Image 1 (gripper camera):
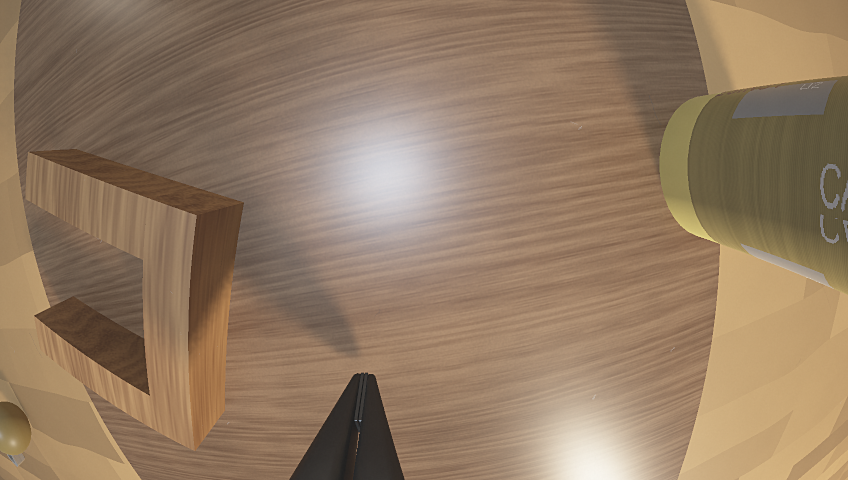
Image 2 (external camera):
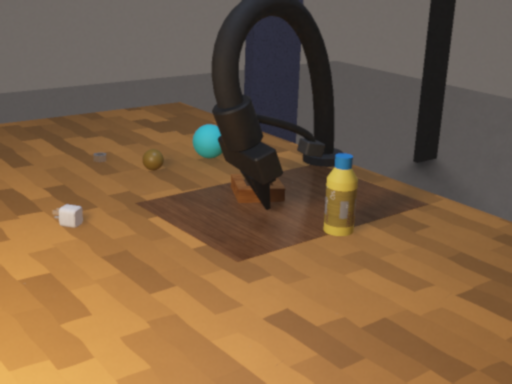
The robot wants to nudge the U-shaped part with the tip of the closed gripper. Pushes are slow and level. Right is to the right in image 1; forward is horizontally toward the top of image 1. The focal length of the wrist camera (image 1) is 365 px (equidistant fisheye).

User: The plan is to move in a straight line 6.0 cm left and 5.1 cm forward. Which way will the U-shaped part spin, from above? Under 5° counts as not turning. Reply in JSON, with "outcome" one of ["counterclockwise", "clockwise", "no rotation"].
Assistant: {"outcome": "counterclockwise"}
